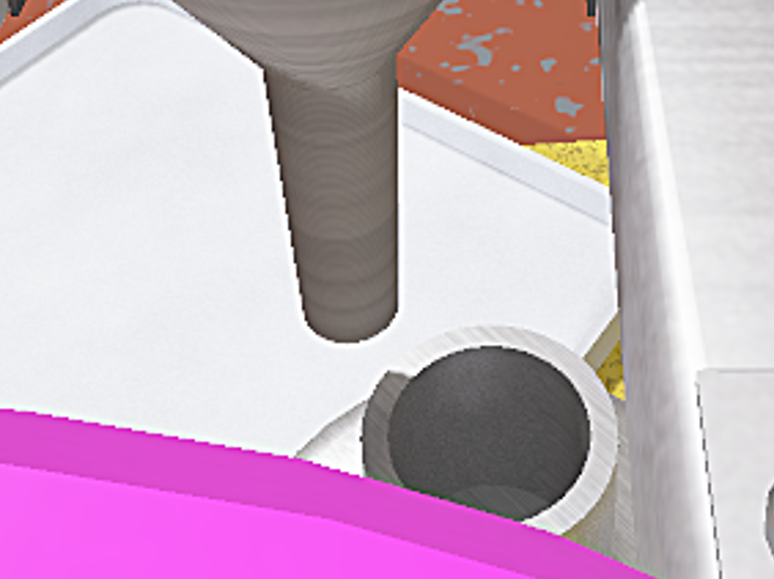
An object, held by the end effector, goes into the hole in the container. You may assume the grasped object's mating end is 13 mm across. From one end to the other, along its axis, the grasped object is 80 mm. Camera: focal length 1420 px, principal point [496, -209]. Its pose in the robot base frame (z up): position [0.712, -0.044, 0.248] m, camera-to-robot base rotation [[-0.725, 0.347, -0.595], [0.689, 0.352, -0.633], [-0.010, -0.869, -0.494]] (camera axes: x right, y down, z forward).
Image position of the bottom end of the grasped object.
[351, 303]

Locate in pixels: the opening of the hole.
[489, 430]

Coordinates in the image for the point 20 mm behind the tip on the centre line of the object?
[339, 166]

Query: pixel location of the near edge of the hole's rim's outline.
[498, 526]

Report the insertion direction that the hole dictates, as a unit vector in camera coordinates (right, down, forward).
[0.01, 0.87, 0.49]

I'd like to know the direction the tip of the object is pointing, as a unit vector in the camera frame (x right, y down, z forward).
[0.01, 0.87, 0.49]

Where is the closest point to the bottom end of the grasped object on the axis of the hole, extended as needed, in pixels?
[488, 368]

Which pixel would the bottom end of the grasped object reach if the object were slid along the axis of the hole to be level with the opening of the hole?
[356, 364]

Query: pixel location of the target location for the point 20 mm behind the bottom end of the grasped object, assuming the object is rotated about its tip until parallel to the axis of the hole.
[339, 166]

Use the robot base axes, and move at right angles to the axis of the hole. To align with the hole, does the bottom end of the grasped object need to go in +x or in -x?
-x

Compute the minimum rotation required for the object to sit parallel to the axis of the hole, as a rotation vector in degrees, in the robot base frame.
[0, 0, 0]

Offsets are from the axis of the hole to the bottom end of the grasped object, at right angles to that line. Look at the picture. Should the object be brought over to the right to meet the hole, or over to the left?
right

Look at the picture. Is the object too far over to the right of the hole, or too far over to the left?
left

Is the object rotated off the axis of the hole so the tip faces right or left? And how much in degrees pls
0°

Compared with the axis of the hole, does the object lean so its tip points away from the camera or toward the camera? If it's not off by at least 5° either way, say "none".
none

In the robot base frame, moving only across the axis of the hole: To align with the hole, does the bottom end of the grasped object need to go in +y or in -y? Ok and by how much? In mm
16 mm +y

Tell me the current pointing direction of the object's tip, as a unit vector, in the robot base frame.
[0.00, 0.00, -1.00]

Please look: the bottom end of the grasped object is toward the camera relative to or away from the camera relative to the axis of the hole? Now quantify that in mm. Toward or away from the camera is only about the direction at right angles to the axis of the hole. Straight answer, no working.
10 mm away

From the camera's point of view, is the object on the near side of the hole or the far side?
The far side.

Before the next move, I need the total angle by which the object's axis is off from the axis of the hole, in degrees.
0
